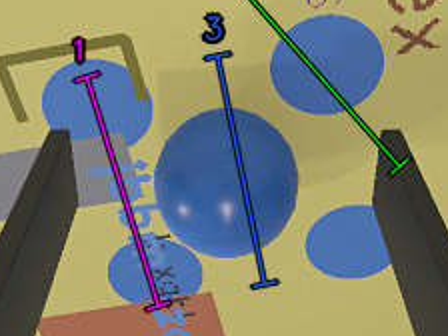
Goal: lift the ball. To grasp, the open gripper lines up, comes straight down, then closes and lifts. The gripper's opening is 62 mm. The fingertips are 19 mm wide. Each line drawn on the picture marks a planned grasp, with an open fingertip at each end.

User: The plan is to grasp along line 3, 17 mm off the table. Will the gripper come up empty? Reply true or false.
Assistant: false
